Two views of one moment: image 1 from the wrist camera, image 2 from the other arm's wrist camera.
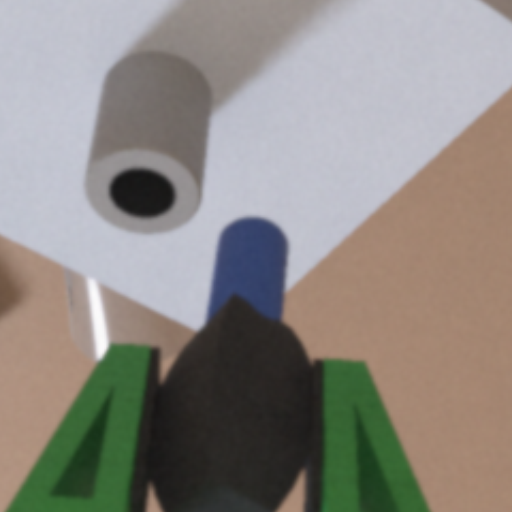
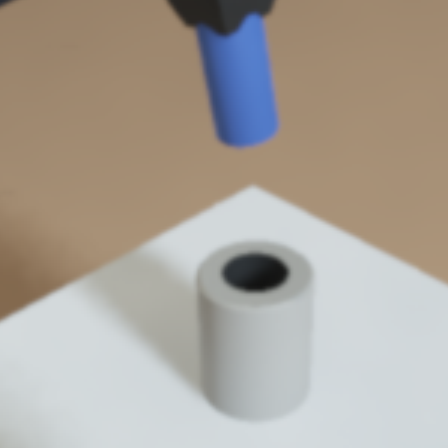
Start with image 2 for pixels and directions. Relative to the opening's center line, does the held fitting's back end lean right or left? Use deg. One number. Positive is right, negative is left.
-8
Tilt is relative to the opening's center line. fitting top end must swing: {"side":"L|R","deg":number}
{"side":"R","deg":8}
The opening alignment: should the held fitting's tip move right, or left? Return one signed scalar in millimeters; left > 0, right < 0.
-0.9
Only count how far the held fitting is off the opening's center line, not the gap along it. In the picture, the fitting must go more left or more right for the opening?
More right
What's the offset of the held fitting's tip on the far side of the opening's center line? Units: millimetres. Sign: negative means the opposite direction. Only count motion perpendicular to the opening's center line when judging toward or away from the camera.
14.4
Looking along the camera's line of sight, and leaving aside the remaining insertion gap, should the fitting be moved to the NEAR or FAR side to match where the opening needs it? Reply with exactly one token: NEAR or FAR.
NEAR
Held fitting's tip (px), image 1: [253, 244]
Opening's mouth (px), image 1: [142, 193]
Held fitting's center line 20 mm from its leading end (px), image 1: [239, 361]
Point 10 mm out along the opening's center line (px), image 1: [133, 251]
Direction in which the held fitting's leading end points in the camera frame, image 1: [0.11, -0.69, 0.72]
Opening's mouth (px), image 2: [255, 272]
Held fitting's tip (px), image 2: [247, 131]
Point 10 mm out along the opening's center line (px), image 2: [255, 203]
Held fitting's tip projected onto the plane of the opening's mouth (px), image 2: [247, 208]
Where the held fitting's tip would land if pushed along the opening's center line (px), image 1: [258, 175]
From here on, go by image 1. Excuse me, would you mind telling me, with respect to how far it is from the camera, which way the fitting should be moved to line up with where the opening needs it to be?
Farther from the camera
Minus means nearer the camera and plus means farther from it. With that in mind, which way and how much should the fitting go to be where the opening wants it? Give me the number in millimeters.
+4.9 mm
